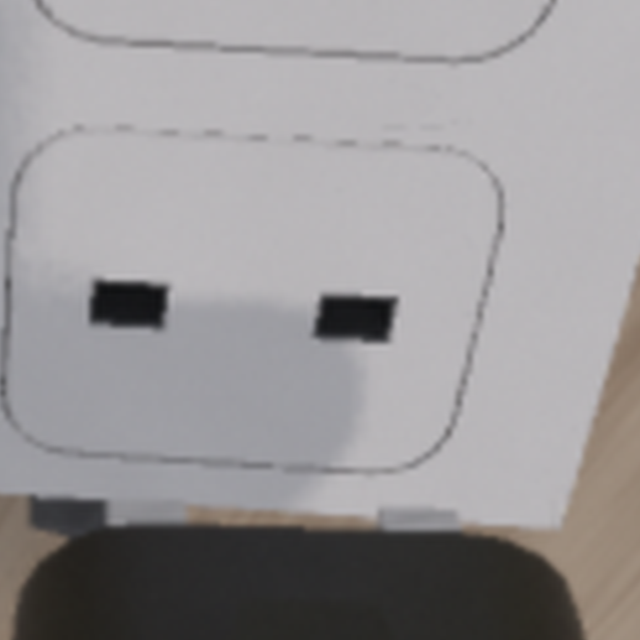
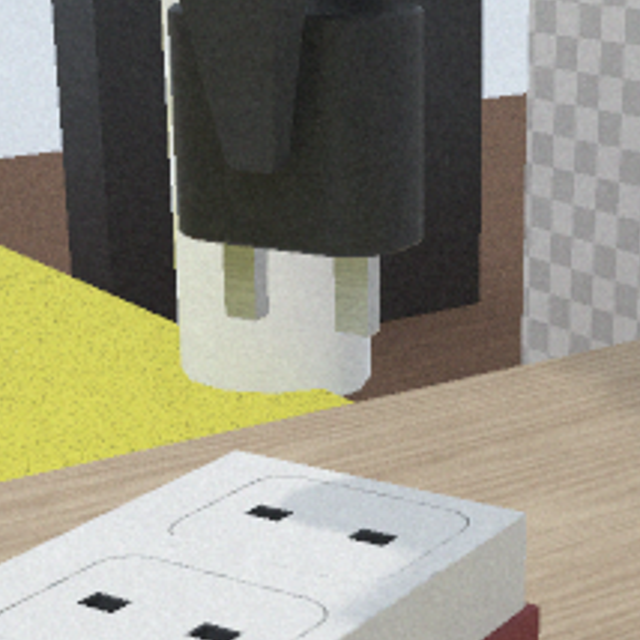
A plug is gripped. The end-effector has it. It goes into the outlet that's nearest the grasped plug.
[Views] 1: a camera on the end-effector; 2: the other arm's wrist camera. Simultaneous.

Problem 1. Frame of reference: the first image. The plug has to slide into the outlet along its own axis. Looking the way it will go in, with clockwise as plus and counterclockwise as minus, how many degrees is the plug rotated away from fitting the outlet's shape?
-2°

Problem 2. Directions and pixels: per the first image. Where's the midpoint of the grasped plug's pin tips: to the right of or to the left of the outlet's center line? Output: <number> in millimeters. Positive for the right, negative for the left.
+1.8

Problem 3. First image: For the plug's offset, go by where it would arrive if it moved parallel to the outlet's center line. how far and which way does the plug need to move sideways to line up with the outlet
1.8 mm left

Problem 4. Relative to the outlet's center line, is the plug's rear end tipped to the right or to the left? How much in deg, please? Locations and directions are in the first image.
0 degrees

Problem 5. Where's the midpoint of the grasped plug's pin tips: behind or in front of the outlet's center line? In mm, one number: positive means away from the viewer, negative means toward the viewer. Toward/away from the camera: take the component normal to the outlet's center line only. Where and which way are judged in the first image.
-1.8

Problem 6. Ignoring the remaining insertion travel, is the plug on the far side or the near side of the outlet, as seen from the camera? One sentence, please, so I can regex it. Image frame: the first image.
It is on the near side.

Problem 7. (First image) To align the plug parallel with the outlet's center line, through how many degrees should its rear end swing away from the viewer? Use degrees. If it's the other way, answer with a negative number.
0
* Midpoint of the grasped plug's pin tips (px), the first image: [278, 519]
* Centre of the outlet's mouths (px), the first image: [241, 311]
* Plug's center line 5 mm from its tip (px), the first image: [282, 556]
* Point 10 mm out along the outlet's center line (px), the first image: [245, 366]
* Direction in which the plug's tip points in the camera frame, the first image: [0.07, -0.66, 0.75]
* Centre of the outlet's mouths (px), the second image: [319, 524]
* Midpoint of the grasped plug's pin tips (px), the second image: [301, 325]
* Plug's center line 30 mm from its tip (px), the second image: [296, 146]
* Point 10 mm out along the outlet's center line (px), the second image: [318, 471]
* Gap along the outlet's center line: 36.6 mm
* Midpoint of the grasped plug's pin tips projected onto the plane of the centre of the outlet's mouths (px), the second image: [306, 527]
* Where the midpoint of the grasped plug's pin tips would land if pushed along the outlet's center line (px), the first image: [258, 293]
